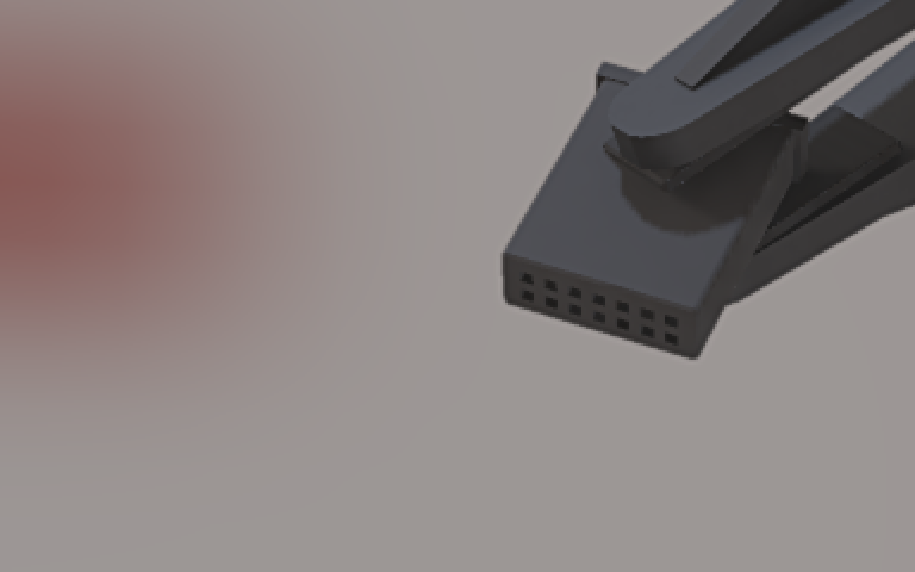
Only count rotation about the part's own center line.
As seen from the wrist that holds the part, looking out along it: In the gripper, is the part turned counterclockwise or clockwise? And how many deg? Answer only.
counterclockwise, 18 deg
